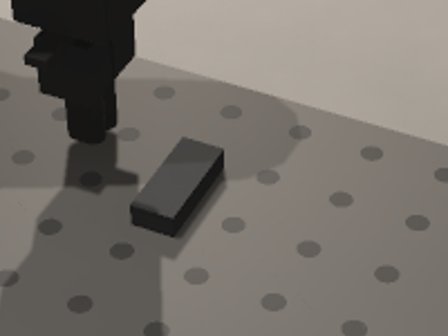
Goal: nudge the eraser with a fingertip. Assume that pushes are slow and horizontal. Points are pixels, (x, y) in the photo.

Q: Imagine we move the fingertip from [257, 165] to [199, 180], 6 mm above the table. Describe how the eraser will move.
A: It slides, and turns counterclockwise by about 15° (seen from above).
